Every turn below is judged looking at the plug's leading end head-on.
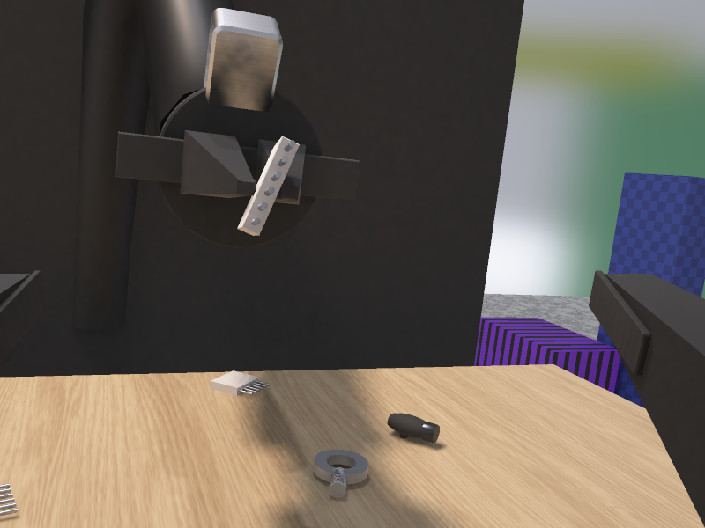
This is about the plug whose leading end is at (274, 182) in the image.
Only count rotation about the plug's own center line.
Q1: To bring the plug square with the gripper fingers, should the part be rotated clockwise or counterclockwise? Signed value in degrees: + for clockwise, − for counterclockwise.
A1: -20
